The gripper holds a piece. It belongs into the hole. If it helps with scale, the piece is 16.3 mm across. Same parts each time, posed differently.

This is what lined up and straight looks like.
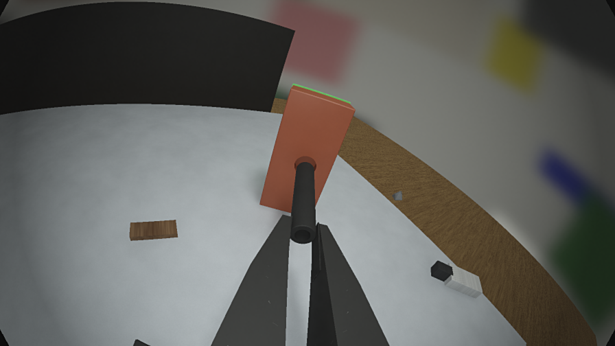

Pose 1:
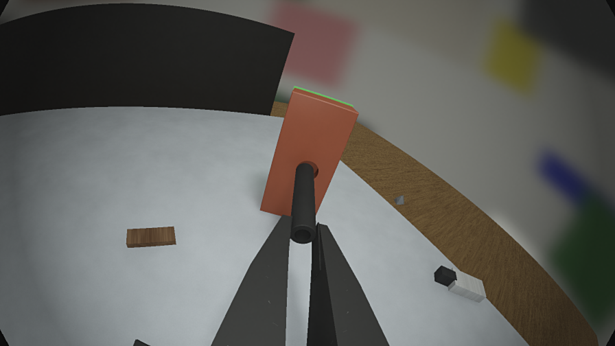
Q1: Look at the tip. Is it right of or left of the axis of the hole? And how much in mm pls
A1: Left, 2 mm

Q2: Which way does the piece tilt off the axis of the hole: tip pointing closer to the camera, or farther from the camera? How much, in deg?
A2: 0°

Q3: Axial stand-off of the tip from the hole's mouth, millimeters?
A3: 1 mm

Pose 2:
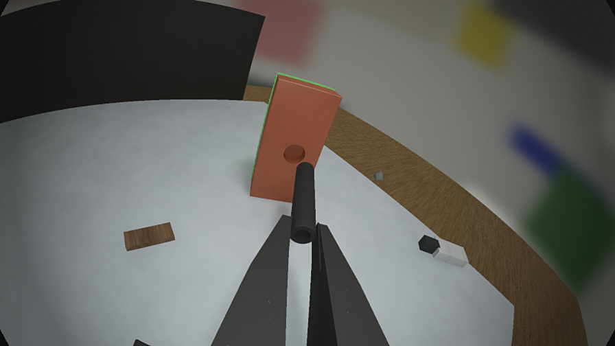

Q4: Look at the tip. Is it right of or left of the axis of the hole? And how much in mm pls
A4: Right, 7 mm

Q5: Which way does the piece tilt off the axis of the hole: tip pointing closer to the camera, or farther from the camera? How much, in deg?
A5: Farther, 6°

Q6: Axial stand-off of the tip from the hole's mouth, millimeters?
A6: 16 mm

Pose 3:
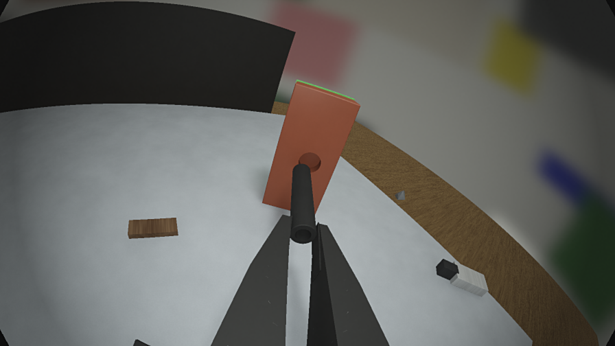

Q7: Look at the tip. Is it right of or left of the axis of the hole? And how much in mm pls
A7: Left, 7 mm

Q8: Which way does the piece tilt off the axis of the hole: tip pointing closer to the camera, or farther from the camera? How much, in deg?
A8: 0°

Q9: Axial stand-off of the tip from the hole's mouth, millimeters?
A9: 6 mm
